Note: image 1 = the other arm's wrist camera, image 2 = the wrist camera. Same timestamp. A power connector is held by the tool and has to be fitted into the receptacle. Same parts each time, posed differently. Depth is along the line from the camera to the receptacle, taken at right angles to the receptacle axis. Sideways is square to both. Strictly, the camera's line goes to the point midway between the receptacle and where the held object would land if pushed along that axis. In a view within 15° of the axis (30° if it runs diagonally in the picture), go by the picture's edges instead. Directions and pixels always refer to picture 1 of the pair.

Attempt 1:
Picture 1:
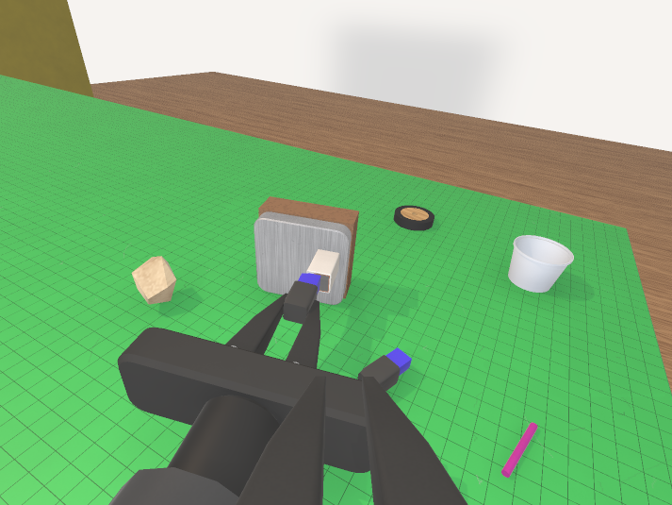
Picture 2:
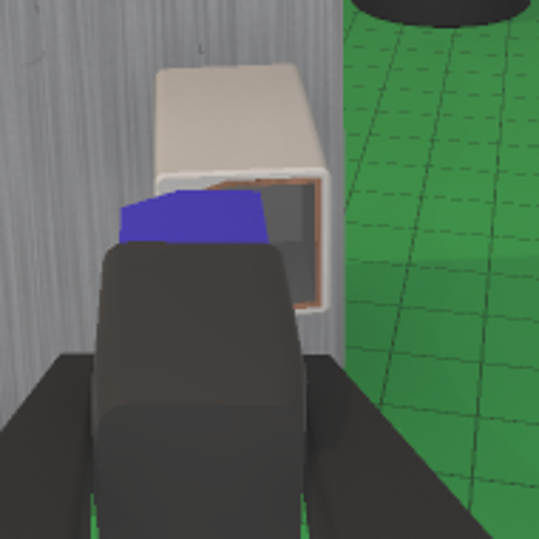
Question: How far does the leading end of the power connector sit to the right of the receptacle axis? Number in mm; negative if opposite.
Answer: -6
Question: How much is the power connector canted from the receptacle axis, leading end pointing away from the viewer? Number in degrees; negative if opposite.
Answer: 0
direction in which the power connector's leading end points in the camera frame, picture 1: [0.22, -0.54, 0.81]

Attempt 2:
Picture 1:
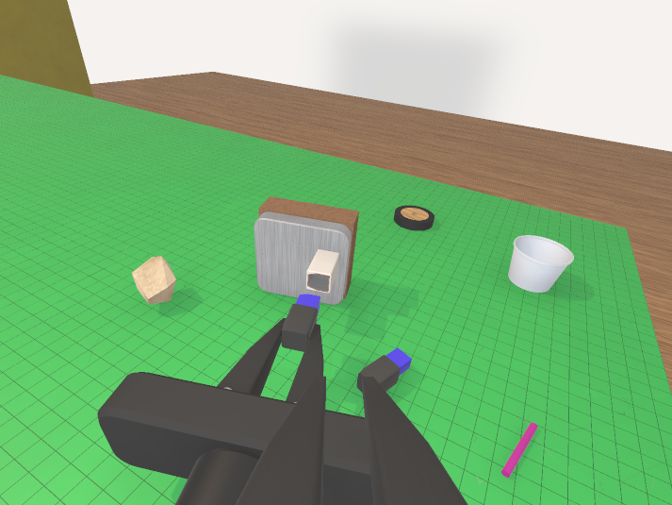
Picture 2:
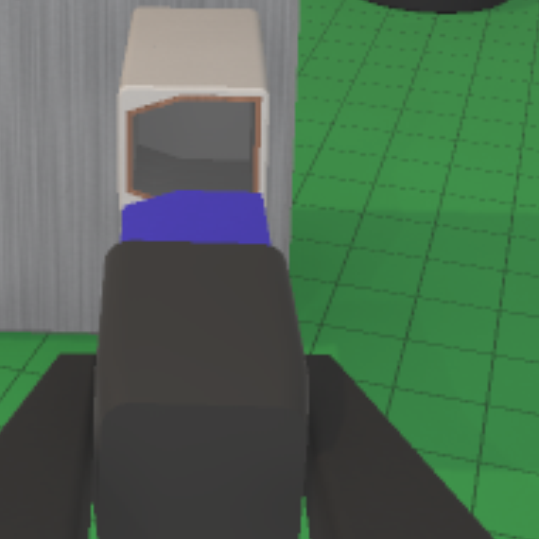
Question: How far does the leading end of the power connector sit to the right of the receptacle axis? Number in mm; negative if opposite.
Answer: 0
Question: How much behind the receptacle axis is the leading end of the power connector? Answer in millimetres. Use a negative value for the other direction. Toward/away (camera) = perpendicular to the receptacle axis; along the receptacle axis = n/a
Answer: 0
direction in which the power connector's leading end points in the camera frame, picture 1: [0.18, -0.55, 0.82]

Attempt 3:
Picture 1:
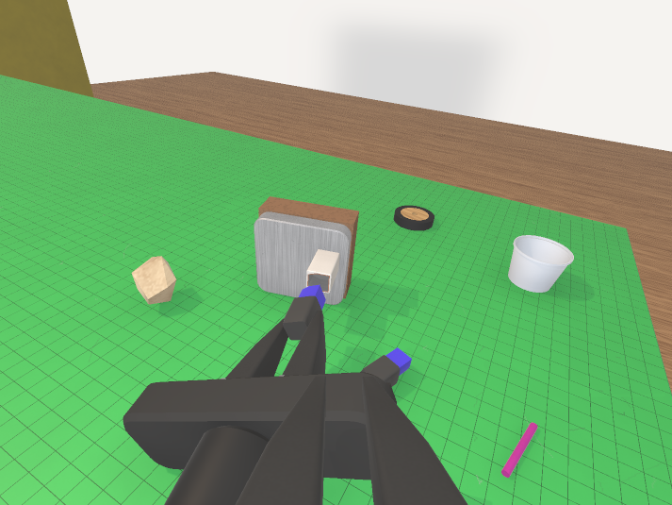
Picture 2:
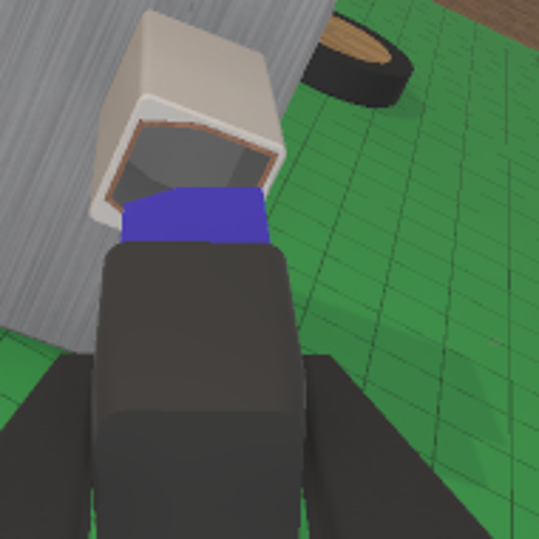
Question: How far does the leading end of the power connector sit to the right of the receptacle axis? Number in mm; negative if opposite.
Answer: 0
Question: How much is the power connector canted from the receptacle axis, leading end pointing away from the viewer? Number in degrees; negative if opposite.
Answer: -1
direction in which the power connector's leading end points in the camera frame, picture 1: [0.22, -0.56, 0.80]

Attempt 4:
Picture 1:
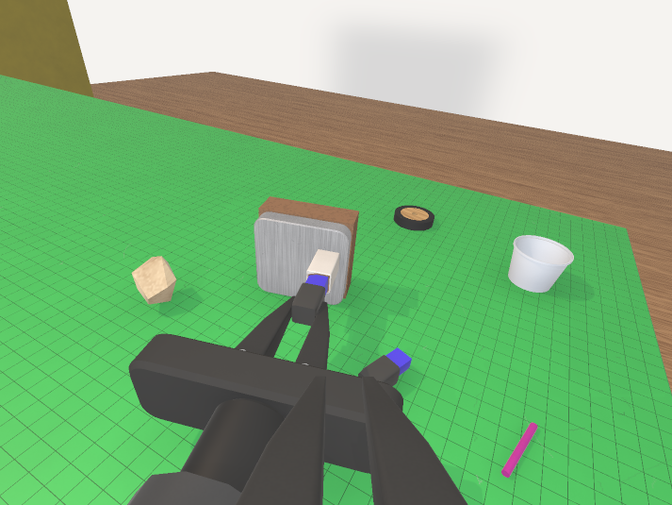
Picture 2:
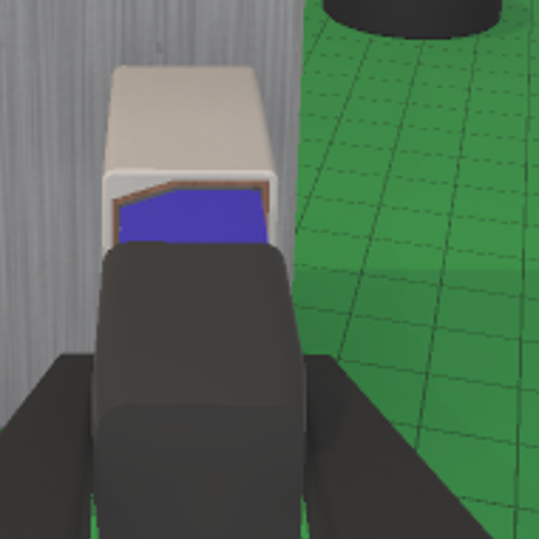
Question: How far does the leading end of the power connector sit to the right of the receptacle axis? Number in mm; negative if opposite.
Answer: 0
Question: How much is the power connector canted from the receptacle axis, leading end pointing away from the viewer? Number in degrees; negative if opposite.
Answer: 0
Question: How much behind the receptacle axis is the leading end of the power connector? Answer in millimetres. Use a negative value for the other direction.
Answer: 0
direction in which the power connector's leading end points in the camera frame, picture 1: [0.22, -0.54, 0.81]

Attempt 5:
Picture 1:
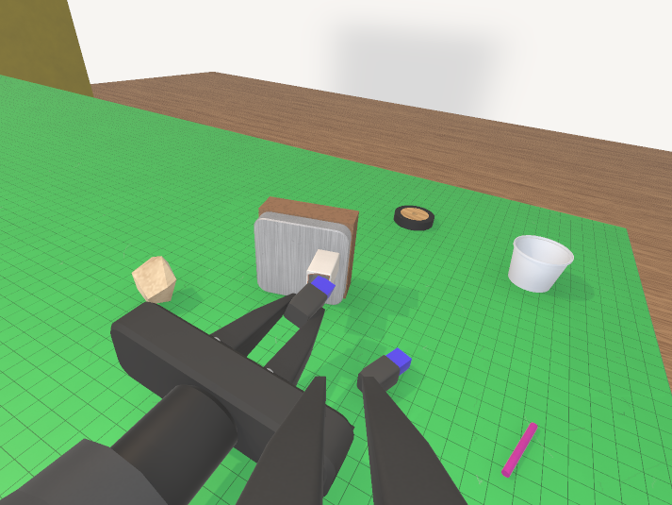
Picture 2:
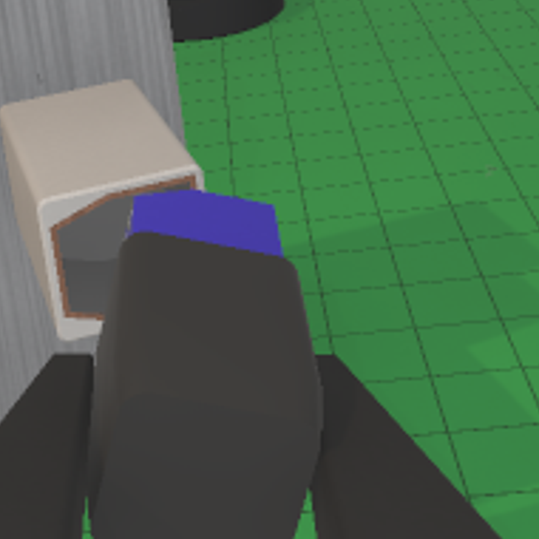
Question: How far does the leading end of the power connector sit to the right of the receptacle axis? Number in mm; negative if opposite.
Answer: 5
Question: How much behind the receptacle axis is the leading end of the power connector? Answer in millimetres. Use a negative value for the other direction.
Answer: -3
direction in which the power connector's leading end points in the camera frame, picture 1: [0.46, -0.49, 0.74]
